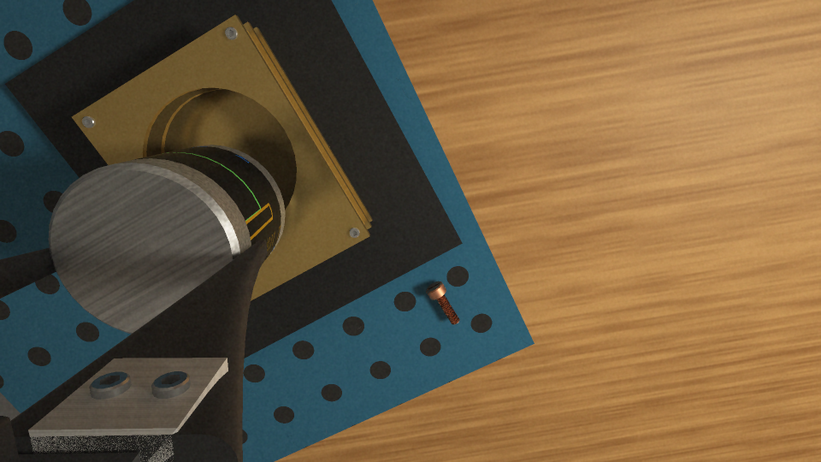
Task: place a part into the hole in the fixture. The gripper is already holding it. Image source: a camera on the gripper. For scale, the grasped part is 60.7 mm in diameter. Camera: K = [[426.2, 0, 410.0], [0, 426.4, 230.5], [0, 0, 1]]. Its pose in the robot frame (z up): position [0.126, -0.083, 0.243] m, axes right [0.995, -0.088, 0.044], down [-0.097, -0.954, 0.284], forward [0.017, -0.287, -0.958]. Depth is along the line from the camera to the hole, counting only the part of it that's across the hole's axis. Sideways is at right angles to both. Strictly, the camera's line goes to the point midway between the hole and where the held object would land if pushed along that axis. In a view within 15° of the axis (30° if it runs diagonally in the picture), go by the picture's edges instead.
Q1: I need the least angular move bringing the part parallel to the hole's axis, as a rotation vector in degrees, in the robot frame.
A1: [0, 0, 0]
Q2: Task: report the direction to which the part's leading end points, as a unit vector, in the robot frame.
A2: [0.00, 0.00, -1.00]
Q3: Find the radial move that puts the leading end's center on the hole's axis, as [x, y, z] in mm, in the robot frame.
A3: [2.7, 19.5, 0.0]
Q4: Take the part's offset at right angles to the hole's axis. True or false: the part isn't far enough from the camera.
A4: False
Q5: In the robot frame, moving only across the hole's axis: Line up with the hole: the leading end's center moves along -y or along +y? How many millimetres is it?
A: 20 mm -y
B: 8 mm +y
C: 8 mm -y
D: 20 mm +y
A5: D
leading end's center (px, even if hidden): [220, 209]
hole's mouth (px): [220, 166]
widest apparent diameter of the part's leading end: 128 px
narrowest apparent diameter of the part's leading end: 112 px
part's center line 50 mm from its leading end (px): [167, 243]
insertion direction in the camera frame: [-0.04, -0.28, 0.96]
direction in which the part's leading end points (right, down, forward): [-0.04, -0.28, 0.96]
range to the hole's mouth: 21.9 cm
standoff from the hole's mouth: 4 mm
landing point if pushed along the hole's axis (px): [223, 208]
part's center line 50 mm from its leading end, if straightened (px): [167, 243]
